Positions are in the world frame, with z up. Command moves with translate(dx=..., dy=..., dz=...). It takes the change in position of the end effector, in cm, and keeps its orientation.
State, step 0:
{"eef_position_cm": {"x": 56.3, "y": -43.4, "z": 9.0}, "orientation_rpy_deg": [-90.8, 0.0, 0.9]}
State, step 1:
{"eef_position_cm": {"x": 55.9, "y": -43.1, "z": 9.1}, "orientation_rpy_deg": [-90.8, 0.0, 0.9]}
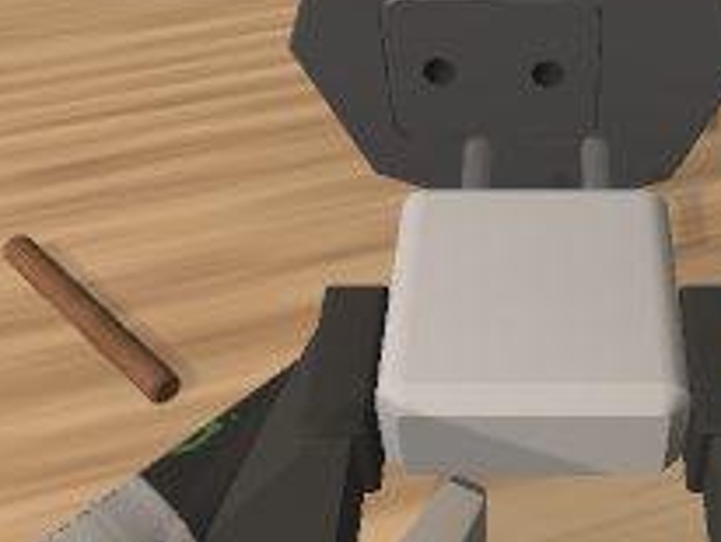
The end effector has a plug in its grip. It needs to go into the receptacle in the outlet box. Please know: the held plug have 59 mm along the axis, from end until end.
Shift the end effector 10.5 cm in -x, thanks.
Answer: translate(dx=-10.5, dy=0.0, dz=0.0)
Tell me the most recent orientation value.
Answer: [-90.8, 0.0, 0.9]
